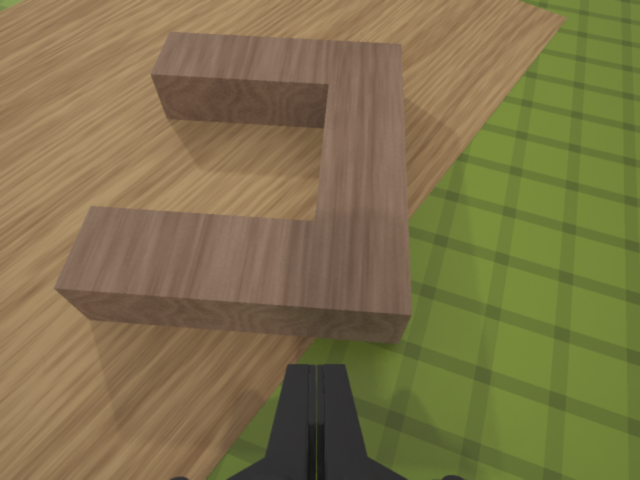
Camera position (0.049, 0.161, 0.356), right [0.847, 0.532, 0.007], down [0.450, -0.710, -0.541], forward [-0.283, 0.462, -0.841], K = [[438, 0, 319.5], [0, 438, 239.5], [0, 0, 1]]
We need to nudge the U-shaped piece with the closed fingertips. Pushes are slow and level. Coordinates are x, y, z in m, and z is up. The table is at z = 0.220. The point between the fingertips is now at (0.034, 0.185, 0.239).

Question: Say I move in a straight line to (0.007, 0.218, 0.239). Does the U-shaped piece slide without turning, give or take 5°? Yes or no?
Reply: Yes

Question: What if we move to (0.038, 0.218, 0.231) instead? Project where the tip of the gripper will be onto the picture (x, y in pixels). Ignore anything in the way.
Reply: (385, 314)

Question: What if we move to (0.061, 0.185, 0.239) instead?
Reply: (412, 455)
